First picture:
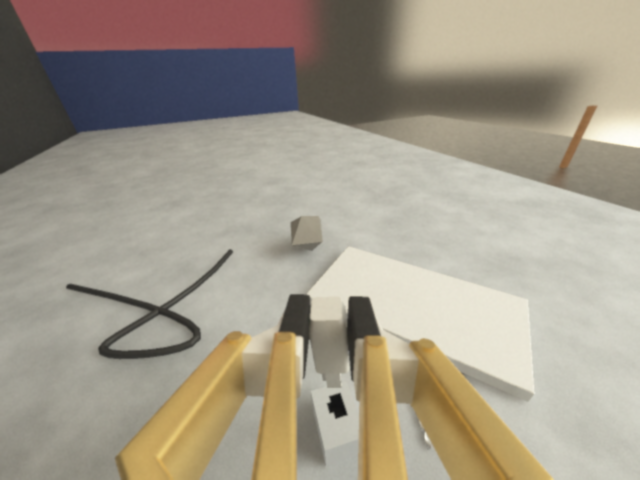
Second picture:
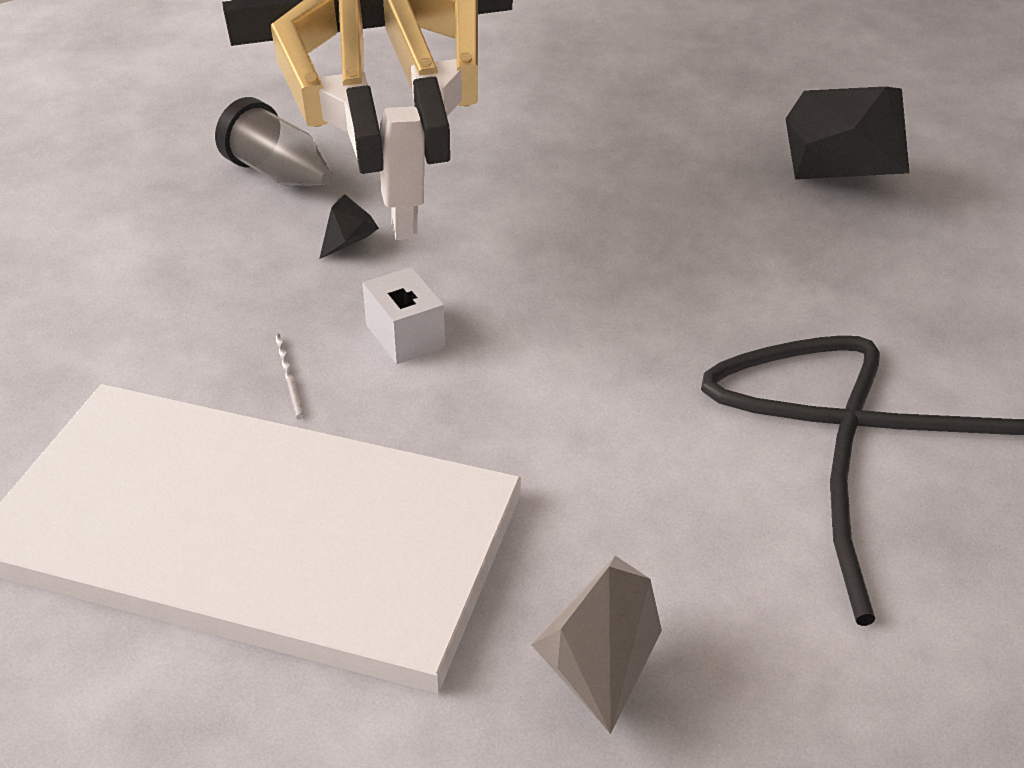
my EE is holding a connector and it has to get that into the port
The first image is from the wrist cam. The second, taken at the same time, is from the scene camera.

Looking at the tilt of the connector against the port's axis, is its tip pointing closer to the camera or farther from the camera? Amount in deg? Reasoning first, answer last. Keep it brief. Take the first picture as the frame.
If it were straight, the connector would be seen about 29° from end-on
It's seen about 28° from end-on
Its upper end leans 29 - 28 = 1° closer to the camera, so its tip points farther from the camera
=> Farther, 1°
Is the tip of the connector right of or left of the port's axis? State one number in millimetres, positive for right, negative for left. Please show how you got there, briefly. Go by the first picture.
Tip at (334, 376), port at (338, 405)
Gap along the axis ≈ 31.0 mm
Pushed straight in, it lands at (334, 406)
Its miss has a component of 3.3 px left
Scale that way ≈ 1.81 px/mm
Offset = 3.3 / 1.81 = 1.8 mm
=> -1.8
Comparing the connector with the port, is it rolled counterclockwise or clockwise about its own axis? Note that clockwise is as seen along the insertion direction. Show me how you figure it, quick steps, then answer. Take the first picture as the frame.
Across its tip, its midline runs from (325, 376) to (343, 375)
Matched to the port, that would run from (325, 378) to (342, 373)
So it's rolled about 17° clockwise
=> Clockwise
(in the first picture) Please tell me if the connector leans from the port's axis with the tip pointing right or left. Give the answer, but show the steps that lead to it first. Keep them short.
Tip at (334, 376)
30 mm back along its center line: (329, 338)
If it were straight, that would be at (333, 337)
The difference has a component of 3.9 px left
At about 2.37 px/mm, that's 3.9 / 2.37 = 1.6 mm
Its upper end leans asin(1.6 / 30) = 3° that way, so its tip points right
=> Right
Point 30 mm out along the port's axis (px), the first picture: (338, 375)
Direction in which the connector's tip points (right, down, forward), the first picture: [0.10, 0.82, 0.56]
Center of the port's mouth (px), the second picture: (401, 298)
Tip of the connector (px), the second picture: (402, 231)
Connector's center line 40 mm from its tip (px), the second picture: (402, 137)
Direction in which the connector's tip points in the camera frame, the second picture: [-0.06, 0.77, 0.63]
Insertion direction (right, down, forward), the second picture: [-0.01, 0.76, 0.66]
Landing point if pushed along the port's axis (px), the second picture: (406, 296)
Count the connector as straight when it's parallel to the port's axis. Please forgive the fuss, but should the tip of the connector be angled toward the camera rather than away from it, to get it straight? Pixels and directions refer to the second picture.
No
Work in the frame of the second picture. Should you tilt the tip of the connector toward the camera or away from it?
away
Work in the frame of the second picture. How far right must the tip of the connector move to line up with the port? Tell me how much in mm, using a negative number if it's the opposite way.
-1.8
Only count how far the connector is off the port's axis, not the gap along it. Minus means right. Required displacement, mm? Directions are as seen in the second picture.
1.8 mm
